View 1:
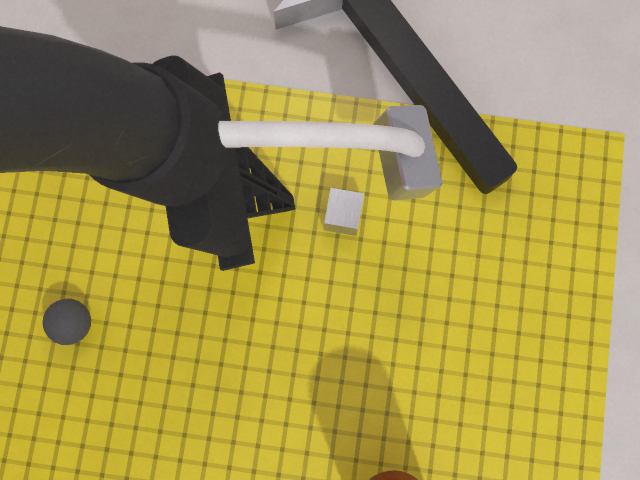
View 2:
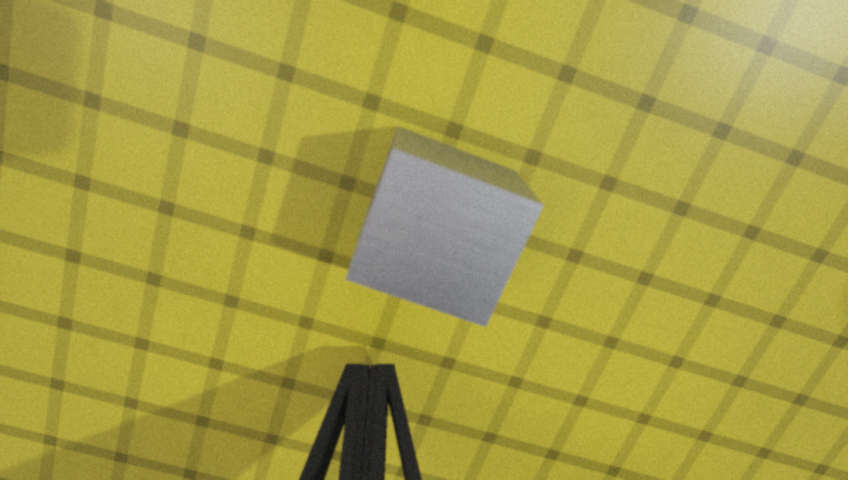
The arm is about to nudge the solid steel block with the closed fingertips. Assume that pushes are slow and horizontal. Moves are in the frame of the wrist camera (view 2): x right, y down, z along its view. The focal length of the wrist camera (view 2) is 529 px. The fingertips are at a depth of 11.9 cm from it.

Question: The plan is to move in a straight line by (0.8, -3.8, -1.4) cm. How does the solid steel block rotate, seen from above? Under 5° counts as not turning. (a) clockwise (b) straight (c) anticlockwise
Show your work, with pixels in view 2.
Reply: The push goes from (370, 373) to (406, 198).
In view 2, it goes mostly up.
The center of mass is at (439, 220). Projected to the push's height, it's at (438, 213).
The push's line passes left of the center of mass.
Pushing up, left of the center of mass, turns it clockwise.
Answer: a
